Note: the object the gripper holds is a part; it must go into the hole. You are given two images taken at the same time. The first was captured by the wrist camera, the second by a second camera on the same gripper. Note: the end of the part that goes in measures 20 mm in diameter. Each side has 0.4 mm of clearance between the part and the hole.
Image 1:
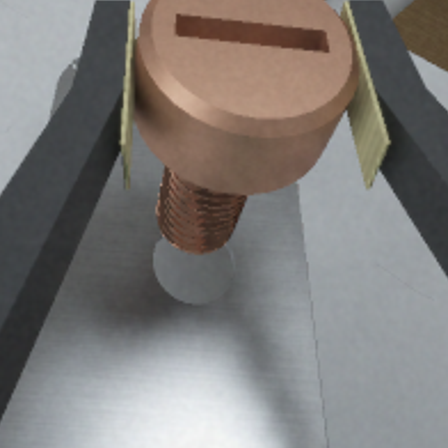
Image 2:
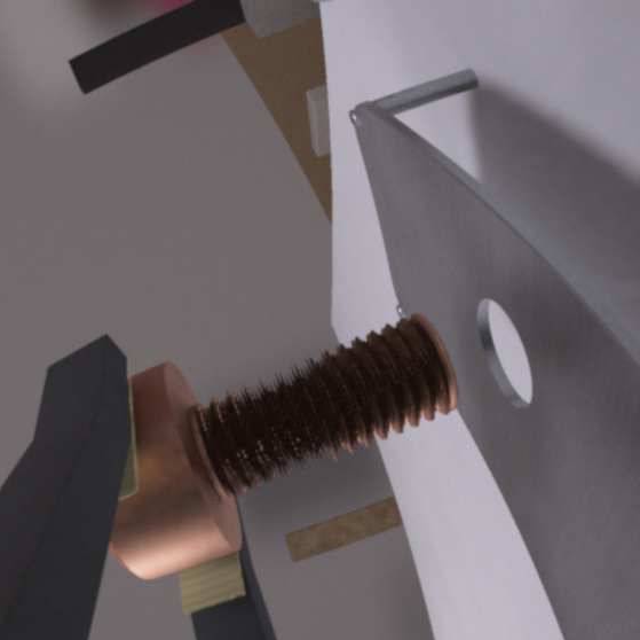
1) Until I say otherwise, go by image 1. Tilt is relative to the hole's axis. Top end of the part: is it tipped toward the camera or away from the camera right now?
toward

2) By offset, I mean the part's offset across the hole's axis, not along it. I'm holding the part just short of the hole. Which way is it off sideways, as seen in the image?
Left.

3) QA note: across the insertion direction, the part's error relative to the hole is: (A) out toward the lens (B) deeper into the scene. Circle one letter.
B

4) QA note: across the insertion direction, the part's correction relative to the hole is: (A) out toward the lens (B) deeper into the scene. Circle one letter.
A

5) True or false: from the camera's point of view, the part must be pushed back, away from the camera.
False
